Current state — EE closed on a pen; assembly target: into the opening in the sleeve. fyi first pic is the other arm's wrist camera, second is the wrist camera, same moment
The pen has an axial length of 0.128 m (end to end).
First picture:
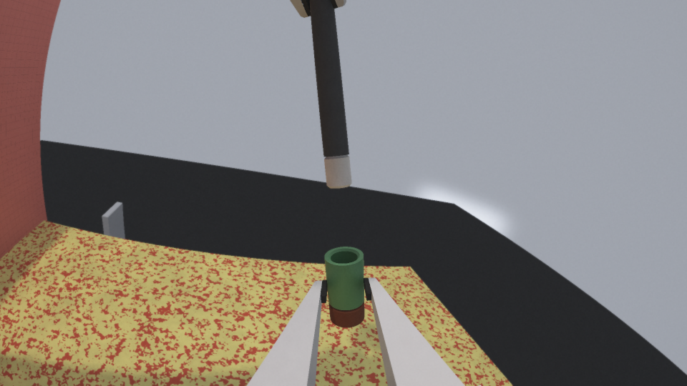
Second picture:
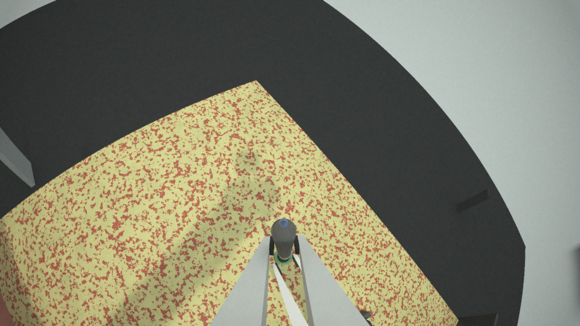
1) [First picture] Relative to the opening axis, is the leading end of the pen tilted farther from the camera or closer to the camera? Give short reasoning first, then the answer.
Leading end at (339, 186)
50 mm back along its center line: (327, 65)
If it were straight, that would be at (333, 62)
The difference has a component of 2.3 px farther from the camera
At about 0.46 px/mm, that's 2.3 / 0.46 = 5.0 mm
Its rear end leans asin(5.0 / 50) = 6° that way, so its leading end points closer to the camera
So: closer
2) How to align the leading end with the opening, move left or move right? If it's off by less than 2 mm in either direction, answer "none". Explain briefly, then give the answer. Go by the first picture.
Leading end at (339, 186), opening at (343, 255)
Gap along the axis ≈ 30.3 mm
Pushed straight in, it lands at (343, 252)
Its miss has a component of 0.6 px left
Scale that way ≈ 2.27 px/mm
Offset = 0.6 / 2.27 = 0.3 mm
So: none
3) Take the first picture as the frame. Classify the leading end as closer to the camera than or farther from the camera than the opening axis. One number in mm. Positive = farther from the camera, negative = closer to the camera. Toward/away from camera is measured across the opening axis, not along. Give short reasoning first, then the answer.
Leading end at (339, 186), opening at (343, 255)
Gap along the axis ≈ 30.3 mm
Pushed straight in, it lands at (343, 252)
Its miss has a component of 3.1 px farther from the camera
Scale that way ≈ 1.07 px/mm
Offset = 3.1 / 1.07 = 2.9 mm
So: +2.9
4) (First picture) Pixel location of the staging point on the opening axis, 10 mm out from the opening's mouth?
(342, 234)
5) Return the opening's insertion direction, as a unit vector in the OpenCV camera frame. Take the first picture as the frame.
[0.05, 0.96, 0.27]
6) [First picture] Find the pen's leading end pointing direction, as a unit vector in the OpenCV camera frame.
[0.10, 0.98, 0.18]
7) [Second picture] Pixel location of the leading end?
(284, 253)
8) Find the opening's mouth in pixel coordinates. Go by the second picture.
(283, 256)
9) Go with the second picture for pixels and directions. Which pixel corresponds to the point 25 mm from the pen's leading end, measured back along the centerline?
(284, 250)
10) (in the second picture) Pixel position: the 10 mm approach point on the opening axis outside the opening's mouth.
(284, 256)
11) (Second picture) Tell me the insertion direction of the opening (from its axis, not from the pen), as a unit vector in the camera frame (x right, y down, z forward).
[-0.10, 0.40, 0.91]
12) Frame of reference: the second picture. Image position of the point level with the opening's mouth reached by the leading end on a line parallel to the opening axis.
(281, 254)
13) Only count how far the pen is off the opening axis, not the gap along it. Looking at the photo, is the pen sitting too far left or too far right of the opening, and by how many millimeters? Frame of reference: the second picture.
Too far left, 1.5 mm
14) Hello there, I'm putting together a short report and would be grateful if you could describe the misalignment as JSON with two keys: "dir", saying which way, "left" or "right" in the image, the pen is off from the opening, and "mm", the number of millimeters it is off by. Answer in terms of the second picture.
{"dir": "left", "mm": 1.5}
